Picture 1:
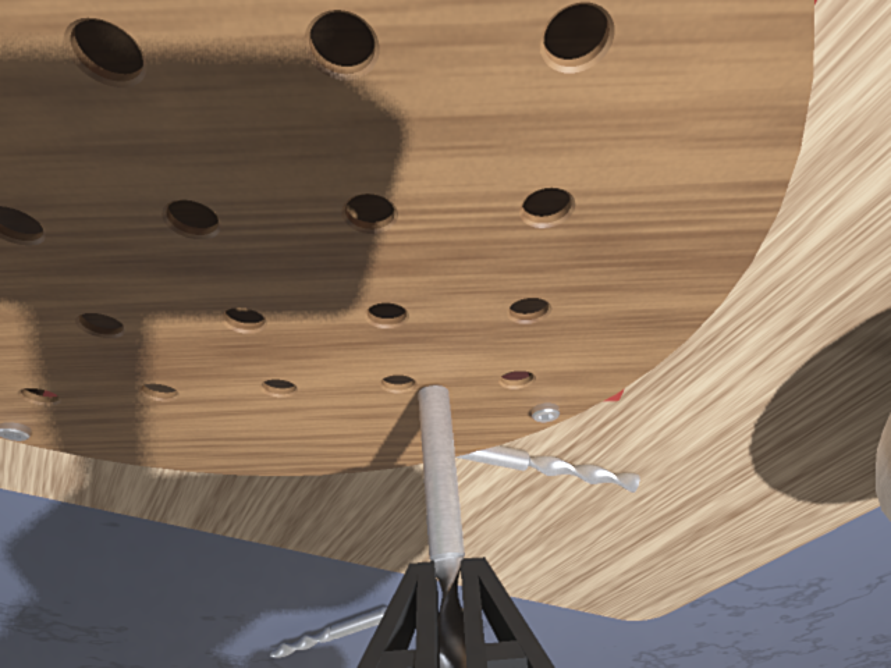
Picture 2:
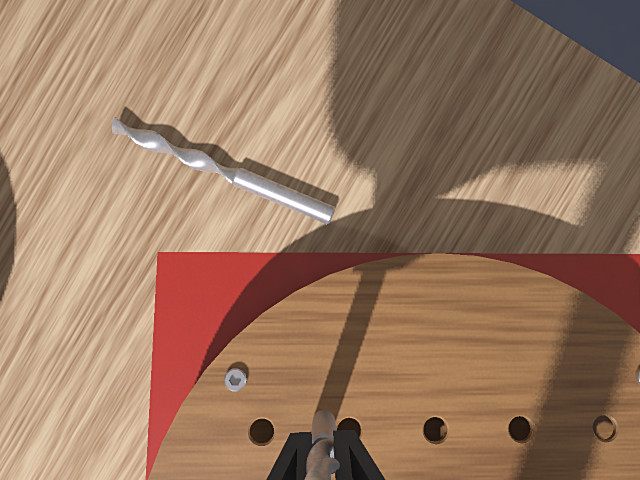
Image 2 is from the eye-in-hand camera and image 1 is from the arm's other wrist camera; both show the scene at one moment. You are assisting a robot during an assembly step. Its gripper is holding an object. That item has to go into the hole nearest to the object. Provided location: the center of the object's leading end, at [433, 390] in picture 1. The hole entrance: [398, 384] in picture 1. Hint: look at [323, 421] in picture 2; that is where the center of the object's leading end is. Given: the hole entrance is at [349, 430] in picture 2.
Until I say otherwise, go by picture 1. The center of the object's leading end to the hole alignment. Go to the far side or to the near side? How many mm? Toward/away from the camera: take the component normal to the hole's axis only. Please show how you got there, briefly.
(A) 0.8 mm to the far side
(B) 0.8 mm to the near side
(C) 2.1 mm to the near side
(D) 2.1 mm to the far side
Leading end at [433, 390], hole at [398, 384]
Gap along the axis ≈ 0.3 mm
Pushed straight in, it lands at [433, 389]
Its miss has a component of 5.2 px to the far side
Scale that way ≈ 2.49 px/mm
Offset = 5.2 / 2.49 = 2.1 mm
Final answer: C

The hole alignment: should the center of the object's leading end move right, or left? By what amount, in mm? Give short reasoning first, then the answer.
Leading end at [433, 390], hole at [398, 384]
Gap along the axis ≈ 0.3 mm
Pushed straight in, it lands at [433, 389]
Its miss has a component of 35.1 px right
Scale that way ≈ 5.24 px/mm
Offset = 35.1 / 5.24 = 6.7 mm
Final answer: Left, 6.7 mm

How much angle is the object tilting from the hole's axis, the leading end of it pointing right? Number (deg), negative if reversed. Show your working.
Leading end at [433, 390]
30 mm back along its center line: [446, 550]
If it were straight, that would be at [437, 551]
The difference has a component of 9.4 px right
At about 6.04 px/mm, that's 9.4 / 6.04 = 1.6 mm
Its back end leans asin(1.6 / 30) = 3° that way, so its leading end points left
Final answer: -3
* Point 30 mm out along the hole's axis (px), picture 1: [396, 547]
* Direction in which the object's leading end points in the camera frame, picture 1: [-0.08, -0.83, 0.55]
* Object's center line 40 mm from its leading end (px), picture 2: [323, 460]
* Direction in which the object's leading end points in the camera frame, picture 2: [0.01, 0.17, 0.99]
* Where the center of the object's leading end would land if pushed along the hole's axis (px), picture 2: [323, 421]
